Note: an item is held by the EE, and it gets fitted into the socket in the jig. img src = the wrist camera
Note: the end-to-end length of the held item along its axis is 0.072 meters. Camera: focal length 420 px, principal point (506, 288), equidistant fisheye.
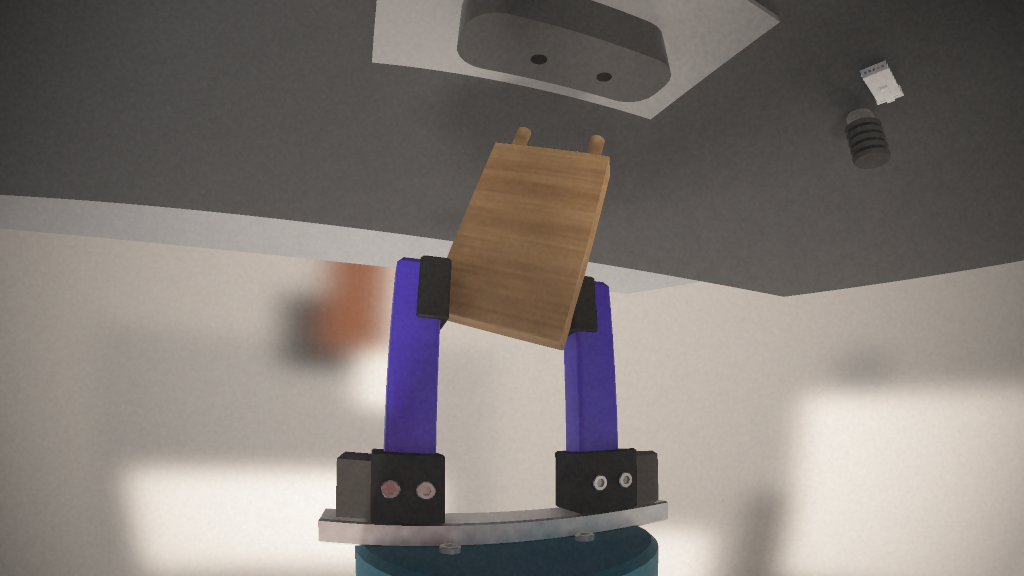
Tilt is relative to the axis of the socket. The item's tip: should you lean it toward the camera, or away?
toward
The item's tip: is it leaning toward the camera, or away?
away
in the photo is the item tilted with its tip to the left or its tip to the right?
right
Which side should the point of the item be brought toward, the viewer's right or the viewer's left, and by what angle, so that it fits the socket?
The viewer's left, 14.8°
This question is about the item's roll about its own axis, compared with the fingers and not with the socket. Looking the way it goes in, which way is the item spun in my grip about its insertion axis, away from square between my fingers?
Counterclockwise
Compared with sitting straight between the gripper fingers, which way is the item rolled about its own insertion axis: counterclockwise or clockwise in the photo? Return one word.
counterclockwise
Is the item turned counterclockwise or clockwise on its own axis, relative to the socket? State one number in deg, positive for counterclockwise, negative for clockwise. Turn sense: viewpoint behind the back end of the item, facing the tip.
32.4
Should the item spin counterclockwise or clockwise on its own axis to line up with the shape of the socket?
clockwise
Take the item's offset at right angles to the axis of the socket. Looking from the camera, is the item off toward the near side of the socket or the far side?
Far side
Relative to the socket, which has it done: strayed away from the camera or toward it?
away
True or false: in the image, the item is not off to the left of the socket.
False
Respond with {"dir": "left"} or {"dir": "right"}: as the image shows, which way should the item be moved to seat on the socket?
{"dir": "right"}
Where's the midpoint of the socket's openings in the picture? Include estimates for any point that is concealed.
(572, 68)
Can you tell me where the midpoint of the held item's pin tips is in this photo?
(560, 134)
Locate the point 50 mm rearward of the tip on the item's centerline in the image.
(518, 258)
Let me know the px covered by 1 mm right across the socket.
2.7
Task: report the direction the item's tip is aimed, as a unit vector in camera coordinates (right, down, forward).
[0.31, -0.90, 0.32]
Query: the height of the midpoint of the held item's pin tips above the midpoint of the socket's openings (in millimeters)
26.1 mm
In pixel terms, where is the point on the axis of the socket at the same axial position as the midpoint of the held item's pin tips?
(576, 127)
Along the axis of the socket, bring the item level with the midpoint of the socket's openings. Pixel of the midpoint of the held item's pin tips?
(558, 75)
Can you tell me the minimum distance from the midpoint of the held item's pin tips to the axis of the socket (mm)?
7.1 mm
